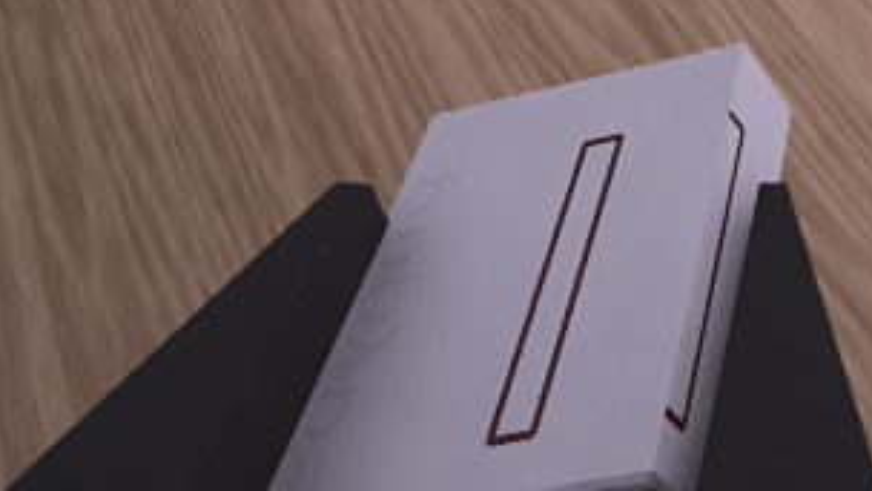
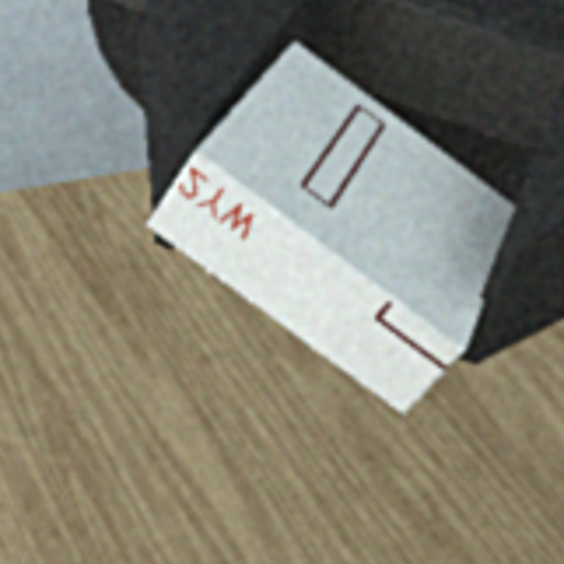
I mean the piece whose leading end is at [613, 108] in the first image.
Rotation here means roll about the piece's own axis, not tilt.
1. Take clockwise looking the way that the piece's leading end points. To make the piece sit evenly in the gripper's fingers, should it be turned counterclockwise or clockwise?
clockwise

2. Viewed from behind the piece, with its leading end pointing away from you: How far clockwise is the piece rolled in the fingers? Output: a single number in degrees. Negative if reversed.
-19

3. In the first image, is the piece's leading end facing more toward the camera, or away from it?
away

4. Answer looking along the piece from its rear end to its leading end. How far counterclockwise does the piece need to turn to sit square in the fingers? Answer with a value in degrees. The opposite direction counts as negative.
-19

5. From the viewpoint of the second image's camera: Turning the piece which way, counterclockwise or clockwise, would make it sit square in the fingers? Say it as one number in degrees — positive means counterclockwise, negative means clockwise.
19

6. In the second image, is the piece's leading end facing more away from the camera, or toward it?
toward
